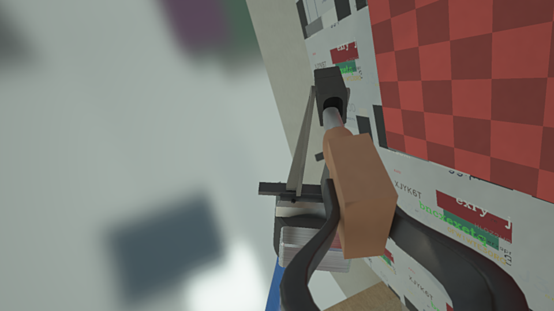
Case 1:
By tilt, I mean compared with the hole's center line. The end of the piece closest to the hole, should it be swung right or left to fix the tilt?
It should be swung right.
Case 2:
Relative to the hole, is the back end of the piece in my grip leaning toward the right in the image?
Yes
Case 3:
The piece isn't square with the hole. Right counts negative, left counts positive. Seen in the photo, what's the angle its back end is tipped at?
-3°
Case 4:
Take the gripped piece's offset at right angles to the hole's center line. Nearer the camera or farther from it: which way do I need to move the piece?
Nearer the camera.
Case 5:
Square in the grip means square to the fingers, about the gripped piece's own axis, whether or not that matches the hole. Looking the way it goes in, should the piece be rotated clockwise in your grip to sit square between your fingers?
Yes
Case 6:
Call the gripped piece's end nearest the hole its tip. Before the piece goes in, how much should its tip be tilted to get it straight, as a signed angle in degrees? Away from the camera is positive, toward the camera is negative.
-3°
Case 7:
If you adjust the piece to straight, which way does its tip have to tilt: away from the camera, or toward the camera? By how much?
Toward the camera, 3 degrees
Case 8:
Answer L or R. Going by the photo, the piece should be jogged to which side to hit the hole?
R
